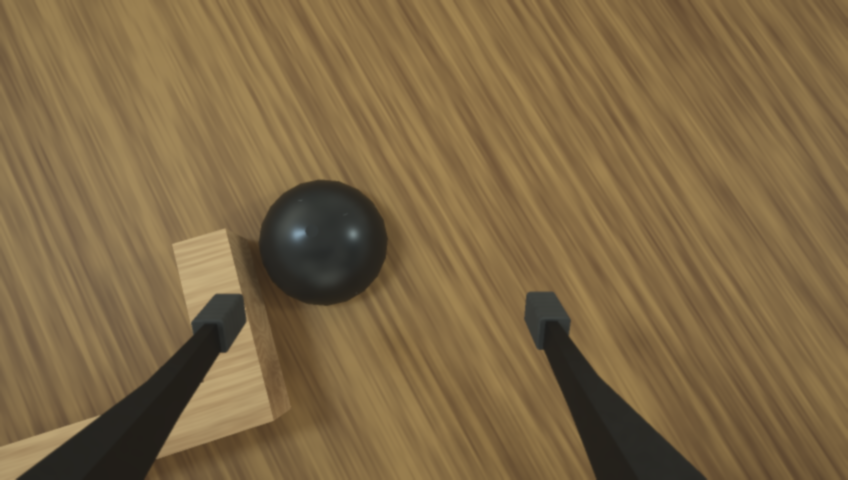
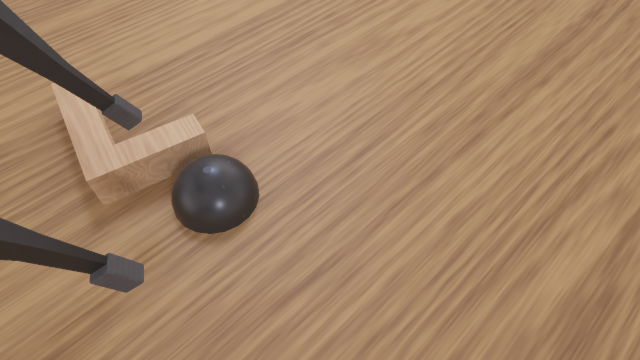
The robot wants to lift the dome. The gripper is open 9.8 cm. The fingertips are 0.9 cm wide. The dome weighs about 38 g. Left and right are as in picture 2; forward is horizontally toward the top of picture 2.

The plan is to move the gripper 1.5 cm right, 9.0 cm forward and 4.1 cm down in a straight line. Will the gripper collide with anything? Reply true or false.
true
